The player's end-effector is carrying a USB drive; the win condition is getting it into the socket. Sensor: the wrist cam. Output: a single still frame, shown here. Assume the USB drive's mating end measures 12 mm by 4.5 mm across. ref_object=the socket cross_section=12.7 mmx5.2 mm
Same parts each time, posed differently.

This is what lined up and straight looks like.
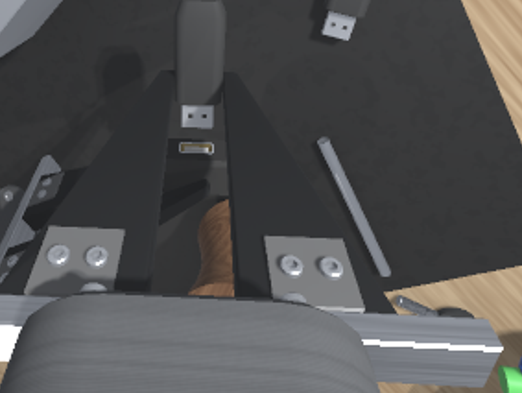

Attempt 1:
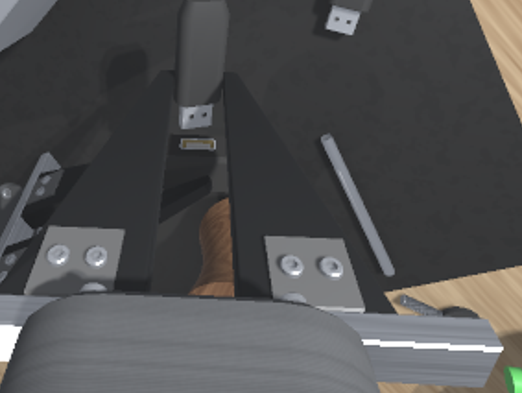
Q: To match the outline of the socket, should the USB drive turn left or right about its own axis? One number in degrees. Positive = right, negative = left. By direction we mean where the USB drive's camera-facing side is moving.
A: -20
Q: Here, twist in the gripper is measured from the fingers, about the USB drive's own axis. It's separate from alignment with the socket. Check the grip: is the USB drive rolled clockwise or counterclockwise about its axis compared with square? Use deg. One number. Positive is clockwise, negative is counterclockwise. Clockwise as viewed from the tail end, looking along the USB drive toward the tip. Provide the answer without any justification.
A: -20
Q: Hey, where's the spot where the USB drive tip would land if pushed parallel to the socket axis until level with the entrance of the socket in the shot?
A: (194, 140)

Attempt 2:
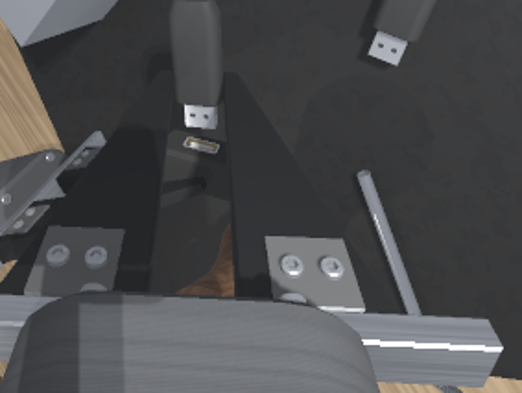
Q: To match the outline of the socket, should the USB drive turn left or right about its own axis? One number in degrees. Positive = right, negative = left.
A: -5
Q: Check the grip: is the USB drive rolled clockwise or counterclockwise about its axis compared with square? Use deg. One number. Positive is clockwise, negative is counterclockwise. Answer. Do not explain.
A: 14
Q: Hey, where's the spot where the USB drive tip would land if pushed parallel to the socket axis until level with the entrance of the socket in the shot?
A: (200, 145)
